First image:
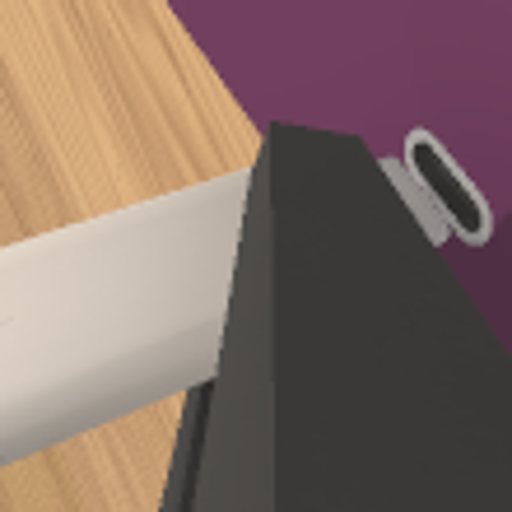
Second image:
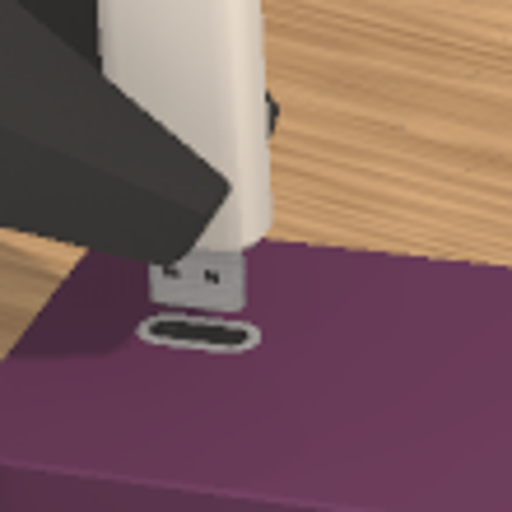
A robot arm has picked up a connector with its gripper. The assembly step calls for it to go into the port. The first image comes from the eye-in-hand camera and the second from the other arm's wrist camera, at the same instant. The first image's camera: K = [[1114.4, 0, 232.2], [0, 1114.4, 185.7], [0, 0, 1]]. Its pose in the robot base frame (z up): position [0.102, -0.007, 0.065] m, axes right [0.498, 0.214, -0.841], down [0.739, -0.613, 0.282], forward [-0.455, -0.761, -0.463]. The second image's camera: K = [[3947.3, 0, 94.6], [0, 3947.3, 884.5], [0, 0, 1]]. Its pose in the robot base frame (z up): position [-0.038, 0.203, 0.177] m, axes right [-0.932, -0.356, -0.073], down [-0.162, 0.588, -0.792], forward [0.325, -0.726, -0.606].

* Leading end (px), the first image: (418, 198)
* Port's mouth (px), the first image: (446, 186)
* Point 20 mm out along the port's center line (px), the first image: (233, 266)
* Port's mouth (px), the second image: (199, 333)
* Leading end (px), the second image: (198, 302)
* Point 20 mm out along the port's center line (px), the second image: (185, 118)
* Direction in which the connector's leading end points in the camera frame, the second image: [0.07, 0.79, 0.61]
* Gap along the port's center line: 2.8 mm
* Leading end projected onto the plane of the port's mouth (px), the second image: (200, 331)
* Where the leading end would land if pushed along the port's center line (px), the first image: (445, 188)
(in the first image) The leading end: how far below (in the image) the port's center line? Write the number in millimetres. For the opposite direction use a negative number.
+0.1
